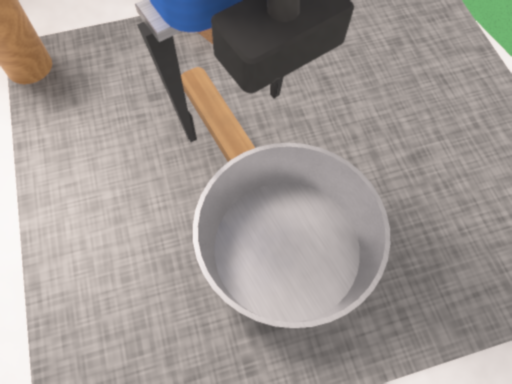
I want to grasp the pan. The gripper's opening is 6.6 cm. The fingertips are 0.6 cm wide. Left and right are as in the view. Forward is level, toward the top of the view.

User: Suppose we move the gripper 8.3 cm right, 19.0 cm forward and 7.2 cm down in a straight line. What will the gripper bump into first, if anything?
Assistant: Nothing
